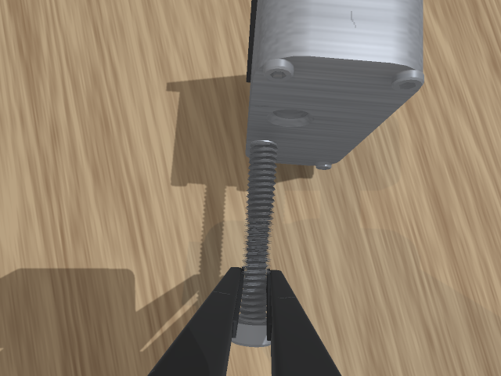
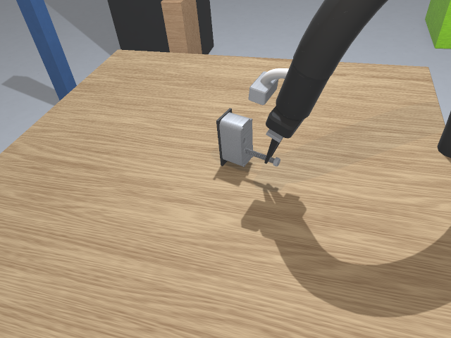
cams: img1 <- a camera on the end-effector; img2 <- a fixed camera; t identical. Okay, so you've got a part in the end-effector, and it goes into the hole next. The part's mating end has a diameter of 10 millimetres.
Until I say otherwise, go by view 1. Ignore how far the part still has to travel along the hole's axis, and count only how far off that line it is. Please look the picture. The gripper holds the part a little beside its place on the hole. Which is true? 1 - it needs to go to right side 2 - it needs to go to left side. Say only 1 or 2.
1
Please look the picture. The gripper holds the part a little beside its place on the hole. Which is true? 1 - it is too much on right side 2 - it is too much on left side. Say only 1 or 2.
2
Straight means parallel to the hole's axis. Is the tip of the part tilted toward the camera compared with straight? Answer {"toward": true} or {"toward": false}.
{"toward": true}
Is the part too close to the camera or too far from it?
Too far
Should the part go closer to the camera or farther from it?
Closer
